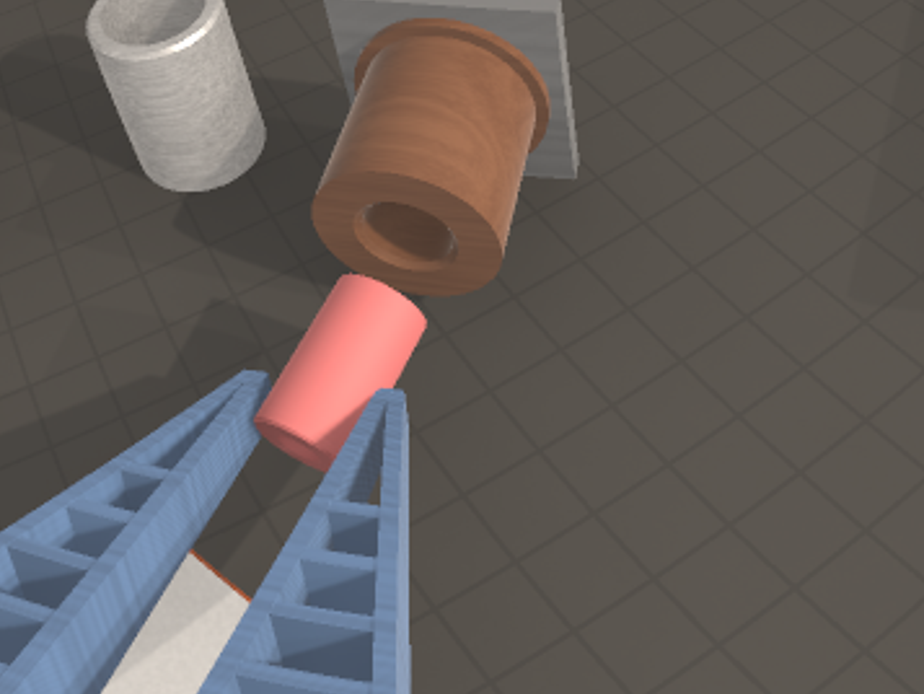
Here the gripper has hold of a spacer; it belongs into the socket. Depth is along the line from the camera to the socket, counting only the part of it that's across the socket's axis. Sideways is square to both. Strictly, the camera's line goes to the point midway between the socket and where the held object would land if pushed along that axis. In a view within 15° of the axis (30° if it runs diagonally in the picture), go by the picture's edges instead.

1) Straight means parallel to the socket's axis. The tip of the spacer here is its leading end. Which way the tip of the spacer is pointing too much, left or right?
It points too much to the right.
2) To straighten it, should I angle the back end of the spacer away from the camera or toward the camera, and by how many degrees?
Toward the camera, 10 degrees
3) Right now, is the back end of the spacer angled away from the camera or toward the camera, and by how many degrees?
Away from the camera, 10 degrees
